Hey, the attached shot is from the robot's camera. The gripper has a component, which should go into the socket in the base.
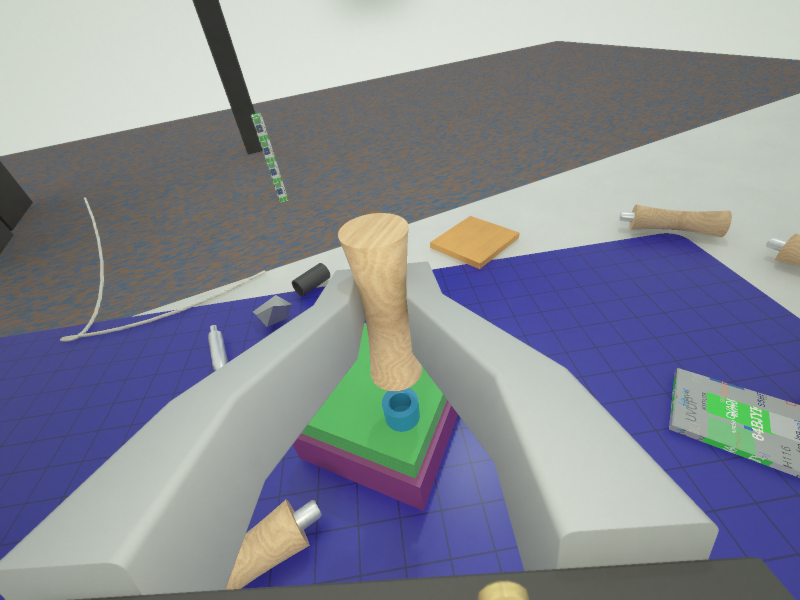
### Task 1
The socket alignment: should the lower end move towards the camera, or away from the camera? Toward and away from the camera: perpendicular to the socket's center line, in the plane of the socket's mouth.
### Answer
towards
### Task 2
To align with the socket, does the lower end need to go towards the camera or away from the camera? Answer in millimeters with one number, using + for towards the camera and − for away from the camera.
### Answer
4
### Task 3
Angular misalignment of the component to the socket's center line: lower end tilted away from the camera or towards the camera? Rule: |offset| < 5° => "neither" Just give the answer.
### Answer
neither
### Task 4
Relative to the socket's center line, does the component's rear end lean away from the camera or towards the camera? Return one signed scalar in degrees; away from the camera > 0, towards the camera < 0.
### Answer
1
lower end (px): (398, 384)
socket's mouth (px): (399, 401)
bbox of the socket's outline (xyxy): [389, 392, 410, 411]
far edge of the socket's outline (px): (398, 392)
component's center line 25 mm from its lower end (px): (392, 346)
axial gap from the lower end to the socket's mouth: 7 mm
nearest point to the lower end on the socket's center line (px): (398, 392)
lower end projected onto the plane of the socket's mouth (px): (400, 393)
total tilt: 1°
